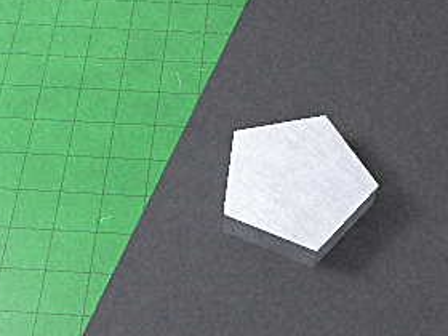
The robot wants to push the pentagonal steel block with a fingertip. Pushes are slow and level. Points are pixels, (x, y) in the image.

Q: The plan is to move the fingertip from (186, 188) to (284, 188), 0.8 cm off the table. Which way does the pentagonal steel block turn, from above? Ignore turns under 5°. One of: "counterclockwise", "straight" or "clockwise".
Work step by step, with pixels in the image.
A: In the image, it goes mostly right.
The center of mass is at (294, 187).
The push's line passes through the center of mass.
Pushing right, through the center of mass, slides it with almost no turn.
Answer: straight
